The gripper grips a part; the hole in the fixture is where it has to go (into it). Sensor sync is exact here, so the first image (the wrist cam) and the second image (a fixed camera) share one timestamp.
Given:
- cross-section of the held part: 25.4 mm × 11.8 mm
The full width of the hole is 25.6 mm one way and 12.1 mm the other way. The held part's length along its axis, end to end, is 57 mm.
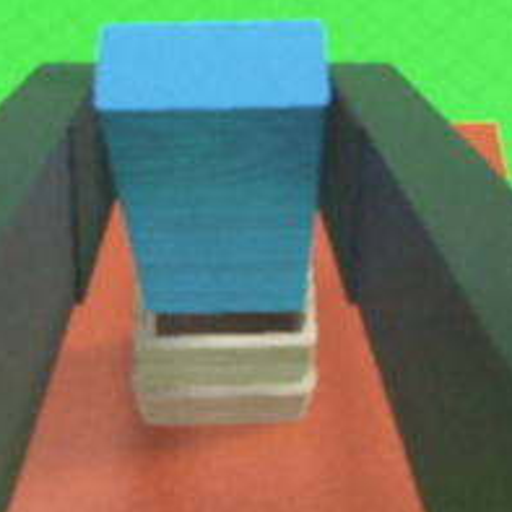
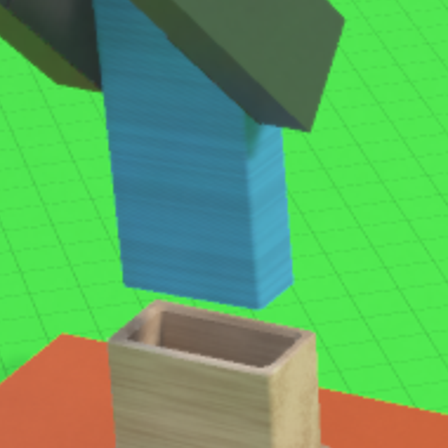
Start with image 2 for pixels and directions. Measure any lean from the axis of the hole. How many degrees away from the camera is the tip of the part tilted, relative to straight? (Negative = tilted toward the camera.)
-2°
